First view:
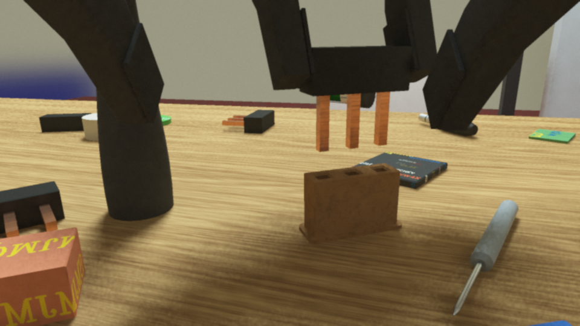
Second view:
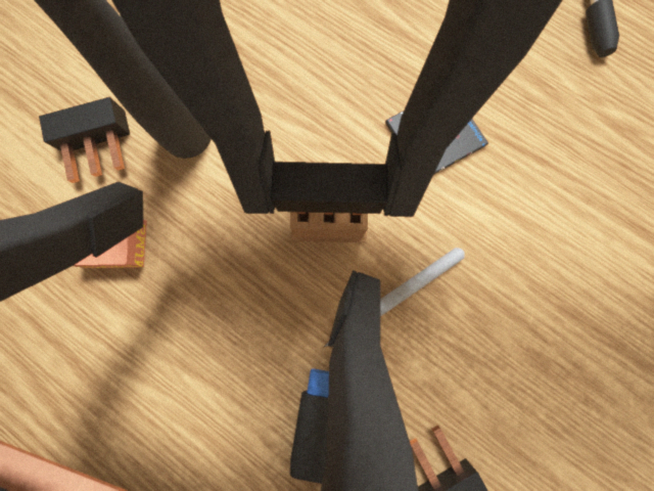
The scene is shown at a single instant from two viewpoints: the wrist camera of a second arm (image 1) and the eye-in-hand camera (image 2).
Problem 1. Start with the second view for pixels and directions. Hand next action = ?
Shift the held connector 0.6 mm toward the bottom of the picture. Then slide it straight in.
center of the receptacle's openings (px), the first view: [352, 172]
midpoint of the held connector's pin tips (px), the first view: [351, 147]
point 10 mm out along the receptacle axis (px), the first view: [353, 146]
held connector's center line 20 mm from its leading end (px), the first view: [353, 93]
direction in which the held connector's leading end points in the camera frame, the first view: [0.01, 0.95, 0.30]
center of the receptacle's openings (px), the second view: [329, 216]
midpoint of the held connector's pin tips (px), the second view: [328, 210]
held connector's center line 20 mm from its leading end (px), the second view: [329, 196]
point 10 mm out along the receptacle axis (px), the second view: [329, 211]
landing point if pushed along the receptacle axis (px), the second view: [328, 215]
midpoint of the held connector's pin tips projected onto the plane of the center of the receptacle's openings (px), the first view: [351, 171]
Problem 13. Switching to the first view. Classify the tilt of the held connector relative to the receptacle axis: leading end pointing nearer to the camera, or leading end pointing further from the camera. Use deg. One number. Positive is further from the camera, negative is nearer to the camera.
0
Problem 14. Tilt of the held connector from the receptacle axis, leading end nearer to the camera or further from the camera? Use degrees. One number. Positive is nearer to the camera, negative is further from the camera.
0
